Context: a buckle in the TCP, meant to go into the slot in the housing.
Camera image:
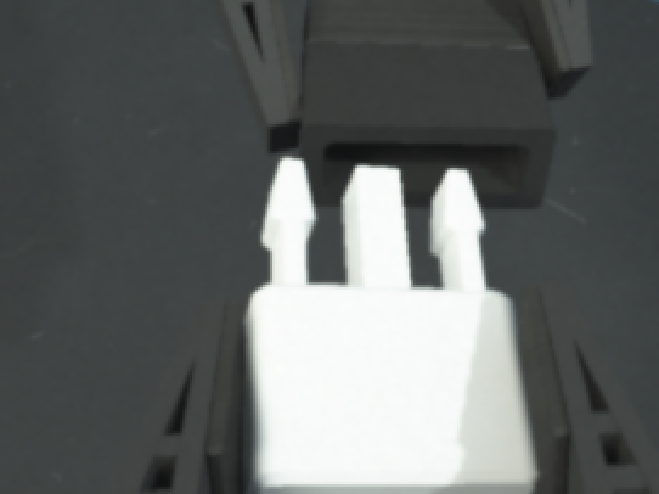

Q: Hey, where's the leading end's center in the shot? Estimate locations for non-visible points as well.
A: [370, 182]

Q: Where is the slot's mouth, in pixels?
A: [426, 168]

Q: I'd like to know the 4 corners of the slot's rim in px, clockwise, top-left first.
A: [324, 141], [532, 145], [523, 193], [320, 190]

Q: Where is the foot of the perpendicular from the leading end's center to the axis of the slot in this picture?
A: [430, 210]

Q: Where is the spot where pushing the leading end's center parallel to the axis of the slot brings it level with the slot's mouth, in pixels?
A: [367, 139]

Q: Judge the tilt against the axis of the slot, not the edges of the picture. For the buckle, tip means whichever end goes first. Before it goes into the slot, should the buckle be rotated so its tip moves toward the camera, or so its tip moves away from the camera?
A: It should be rotated so its tip moves away from the camera.

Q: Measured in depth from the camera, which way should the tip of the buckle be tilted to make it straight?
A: Away from the camera

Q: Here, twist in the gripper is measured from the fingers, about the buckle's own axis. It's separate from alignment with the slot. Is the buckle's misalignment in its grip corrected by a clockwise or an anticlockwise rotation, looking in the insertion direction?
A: Anticlockwise

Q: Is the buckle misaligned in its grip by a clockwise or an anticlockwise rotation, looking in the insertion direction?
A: Clockwise

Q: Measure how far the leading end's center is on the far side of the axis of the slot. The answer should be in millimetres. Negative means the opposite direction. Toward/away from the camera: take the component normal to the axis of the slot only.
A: -6

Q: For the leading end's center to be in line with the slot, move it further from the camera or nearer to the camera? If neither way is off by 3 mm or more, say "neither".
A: Further

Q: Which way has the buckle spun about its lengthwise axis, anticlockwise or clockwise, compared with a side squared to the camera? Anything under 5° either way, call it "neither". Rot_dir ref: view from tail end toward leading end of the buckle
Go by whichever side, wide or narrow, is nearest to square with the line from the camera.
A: Clockwise

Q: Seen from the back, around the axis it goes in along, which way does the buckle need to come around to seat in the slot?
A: Counterclockwise

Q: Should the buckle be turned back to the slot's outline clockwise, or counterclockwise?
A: counterclockwise

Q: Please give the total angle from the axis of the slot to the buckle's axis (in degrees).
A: 13°
